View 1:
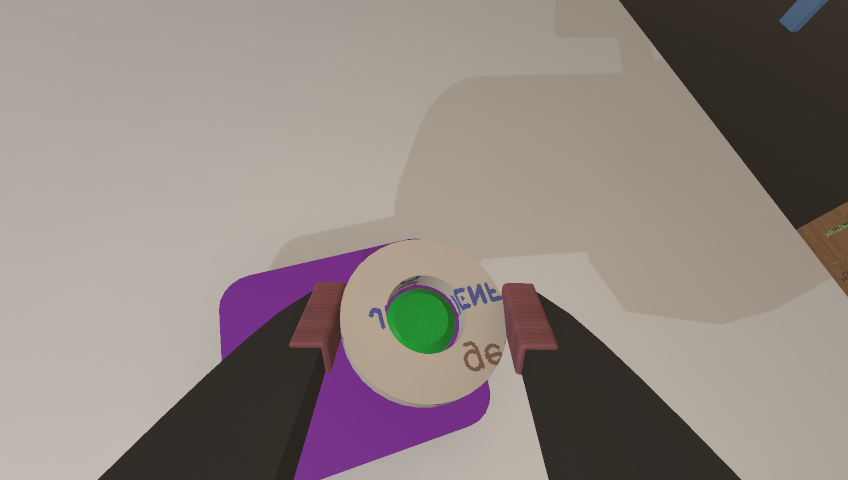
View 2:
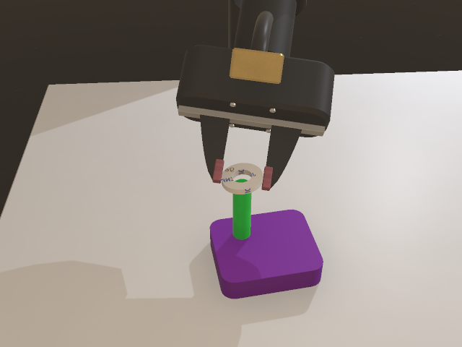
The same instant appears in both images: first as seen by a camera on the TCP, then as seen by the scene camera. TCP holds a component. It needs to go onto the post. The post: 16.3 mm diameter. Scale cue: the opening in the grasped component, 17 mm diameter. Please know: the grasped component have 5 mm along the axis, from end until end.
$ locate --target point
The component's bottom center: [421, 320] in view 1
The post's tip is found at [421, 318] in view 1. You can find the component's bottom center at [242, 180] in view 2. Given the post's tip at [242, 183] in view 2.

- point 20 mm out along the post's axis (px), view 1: [430, 283]
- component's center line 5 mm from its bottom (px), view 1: [426, 313]
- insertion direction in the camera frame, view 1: [-0.09, 0.50, 0.86]
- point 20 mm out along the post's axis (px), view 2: [242, 165]
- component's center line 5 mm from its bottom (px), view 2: [241, 176]
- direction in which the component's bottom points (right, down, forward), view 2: [0.10, 0.77, 0.63]
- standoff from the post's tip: 2 mm
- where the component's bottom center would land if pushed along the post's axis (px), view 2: [242, 182]
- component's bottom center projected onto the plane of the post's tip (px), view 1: [421, 323]

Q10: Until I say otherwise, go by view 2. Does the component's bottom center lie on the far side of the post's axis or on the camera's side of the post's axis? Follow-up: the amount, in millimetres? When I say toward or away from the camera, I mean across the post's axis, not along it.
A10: far side, 1 mm

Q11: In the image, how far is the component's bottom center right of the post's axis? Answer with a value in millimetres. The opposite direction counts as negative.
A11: 0

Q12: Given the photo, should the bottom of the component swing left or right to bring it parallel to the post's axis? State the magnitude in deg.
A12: left, 6 degrees

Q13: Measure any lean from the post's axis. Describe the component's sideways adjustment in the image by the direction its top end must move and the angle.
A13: Right, 6°

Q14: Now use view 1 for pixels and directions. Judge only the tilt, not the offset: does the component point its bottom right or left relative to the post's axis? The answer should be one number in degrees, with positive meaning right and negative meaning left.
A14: -5

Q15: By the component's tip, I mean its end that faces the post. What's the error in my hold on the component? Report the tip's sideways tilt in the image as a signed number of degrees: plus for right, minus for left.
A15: -5°
